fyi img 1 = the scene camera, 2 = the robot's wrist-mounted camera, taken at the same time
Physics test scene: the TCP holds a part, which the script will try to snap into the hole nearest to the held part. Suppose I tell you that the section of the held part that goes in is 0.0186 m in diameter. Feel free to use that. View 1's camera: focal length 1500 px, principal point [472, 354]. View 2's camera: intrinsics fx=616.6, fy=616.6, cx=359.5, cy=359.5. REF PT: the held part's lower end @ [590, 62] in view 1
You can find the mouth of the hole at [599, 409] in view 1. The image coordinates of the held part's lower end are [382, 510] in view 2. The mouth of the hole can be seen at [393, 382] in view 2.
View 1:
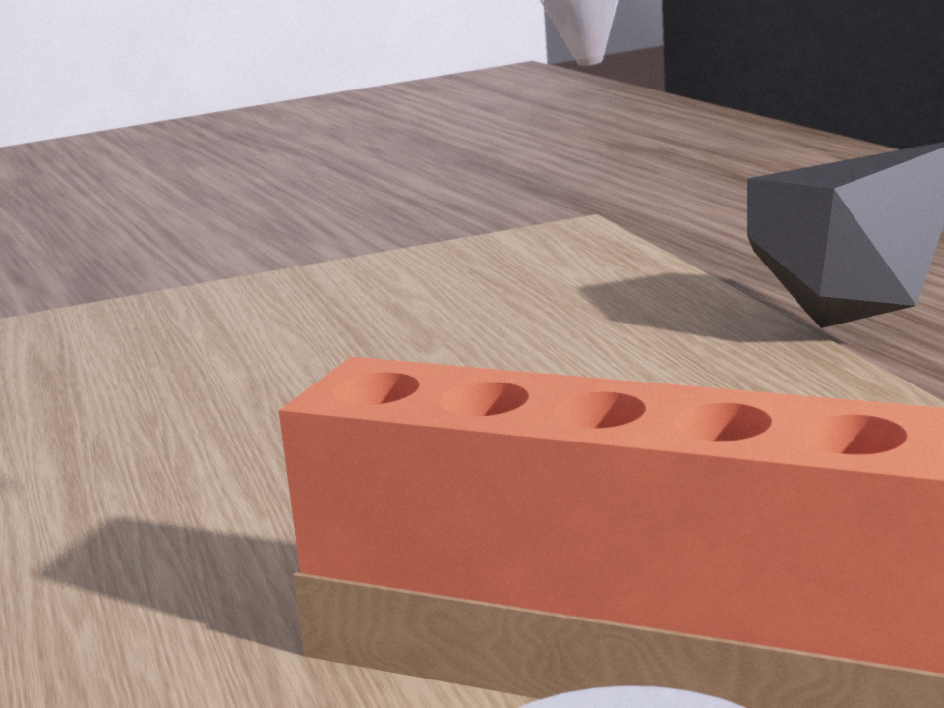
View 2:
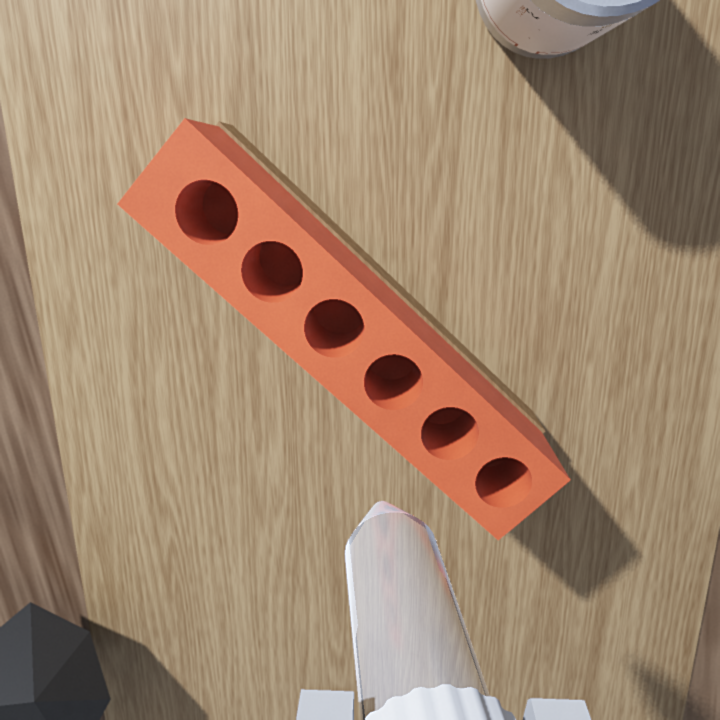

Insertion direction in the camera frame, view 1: [0.08, 0.93, 0.35]
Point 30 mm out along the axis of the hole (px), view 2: [395, 417]
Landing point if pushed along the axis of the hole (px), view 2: [381, 394]
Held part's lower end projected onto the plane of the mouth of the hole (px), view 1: [607, 399]
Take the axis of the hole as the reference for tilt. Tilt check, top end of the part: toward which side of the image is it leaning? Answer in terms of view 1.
Left
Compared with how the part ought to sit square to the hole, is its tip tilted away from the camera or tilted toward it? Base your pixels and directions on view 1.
Away from the camera
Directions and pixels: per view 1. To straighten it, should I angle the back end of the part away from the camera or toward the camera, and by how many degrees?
Away from the camera, 3 degrees
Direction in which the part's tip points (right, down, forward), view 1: [0.18, 0.90, 0.39]
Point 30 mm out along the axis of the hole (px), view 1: [592, 277]
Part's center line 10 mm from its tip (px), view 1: [583, 13]
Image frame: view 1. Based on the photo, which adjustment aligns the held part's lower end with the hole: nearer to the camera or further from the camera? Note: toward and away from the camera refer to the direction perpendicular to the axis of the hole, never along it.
Nearer
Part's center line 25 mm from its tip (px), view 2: [397, 579]
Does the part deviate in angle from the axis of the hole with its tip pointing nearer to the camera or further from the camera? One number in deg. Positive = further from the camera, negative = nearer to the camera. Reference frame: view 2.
1
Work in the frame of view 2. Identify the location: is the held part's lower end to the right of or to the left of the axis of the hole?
Left
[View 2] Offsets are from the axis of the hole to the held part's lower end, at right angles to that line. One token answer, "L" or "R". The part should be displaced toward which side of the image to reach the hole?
R
